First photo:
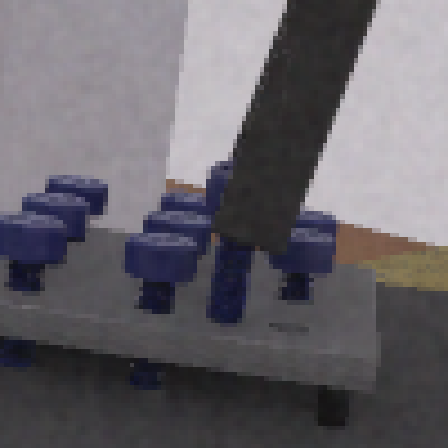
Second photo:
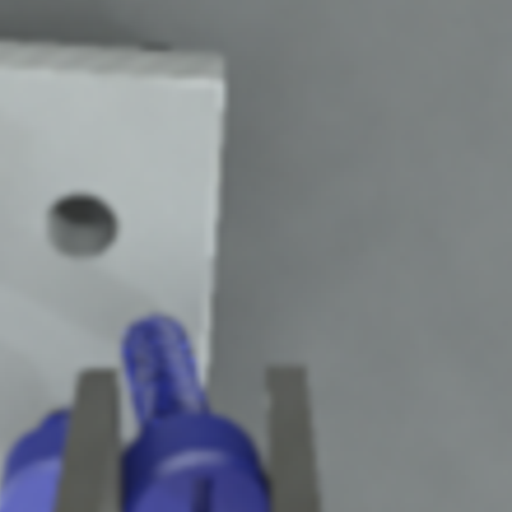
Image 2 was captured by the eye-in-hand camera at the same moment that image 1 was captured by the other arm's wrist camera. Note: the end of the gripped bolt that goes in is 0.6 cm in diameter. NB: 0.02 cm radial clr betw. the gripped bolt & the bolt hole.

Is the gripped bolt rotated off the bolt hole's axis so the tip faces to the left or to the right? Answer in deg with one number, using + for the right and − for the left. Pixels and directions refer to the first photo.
-1

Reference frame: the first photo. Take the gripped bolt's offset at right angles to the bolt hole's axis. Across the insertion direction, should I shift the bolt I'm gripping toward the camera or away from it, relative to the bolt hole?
I should shift it away from the camera.

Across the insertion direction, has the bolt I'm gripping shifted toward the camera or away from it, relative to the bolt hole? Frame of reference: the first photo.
It has shifted toward the camera.

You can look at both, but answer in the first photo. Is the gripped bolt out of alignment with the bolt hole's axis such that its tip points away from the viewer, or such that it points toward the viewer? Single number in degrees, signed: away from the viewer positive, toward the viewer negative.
10

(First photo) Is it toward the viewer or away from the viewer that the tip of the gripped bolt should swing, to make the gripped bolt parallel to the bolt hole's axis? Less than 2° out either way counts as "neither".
toward
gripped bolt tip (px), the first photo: (224, 317)
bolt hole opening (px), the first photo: (288, 327)
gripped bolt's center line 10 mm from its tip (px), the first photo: (234, 257)
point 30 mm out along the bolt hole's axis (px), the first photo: (315, 138)
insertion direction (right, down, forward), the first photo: [-0.13, 0.98, 0.13]
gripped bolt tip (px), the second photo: (153, 343)
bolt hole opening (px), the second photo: (81, 226)
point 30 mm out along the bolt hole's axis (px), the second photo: (54, 451)
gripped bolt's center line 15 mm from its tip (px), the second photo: (182, 451)
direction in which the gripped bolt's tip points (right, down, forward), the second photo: [-0.12, -0.28, 0.95]
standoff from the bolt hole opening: 2 mm
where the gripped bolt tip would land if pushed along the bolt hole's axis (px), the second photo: (154, 331)
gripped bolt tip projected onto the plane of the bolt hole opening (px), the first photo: (222, 328)
